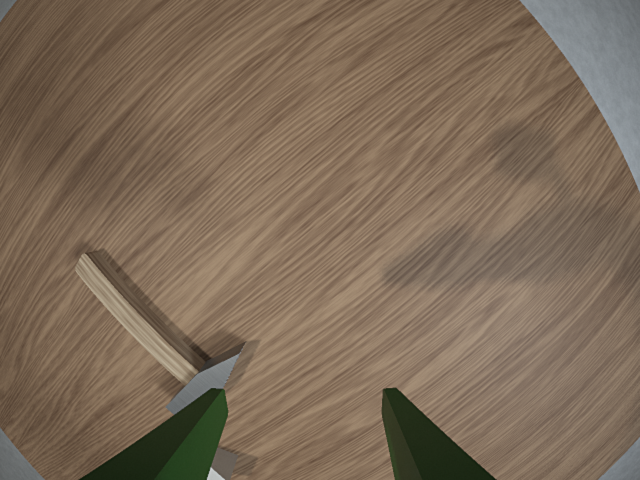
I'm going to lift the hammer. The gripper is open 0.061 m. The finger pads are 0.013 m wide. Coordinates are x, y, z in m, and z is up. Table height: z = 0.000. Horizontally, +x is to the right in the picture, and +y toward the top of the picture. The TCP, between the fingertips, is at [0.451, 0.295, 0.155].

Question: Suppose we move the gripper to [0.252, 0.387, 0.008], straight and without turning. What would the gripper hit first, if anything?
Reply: Nothing

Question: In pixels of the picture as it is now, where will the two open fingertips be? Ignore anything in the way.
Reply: [75, 194] and [123, 188]

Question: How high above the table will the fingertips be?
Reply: 0.008 m

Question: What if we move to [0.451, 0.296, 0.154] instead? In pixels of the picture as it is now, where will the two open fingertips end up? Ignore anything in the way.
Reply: [226, 397] and [381, 397]

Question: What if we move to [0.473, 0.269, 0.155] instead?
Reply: [284, 453] and [426, 445]

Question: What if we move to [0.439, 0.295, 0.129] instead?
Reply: [216, 369] and [347, 371]

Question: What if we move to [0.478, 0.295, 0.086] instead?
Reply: [303, 337] and [408, 333]
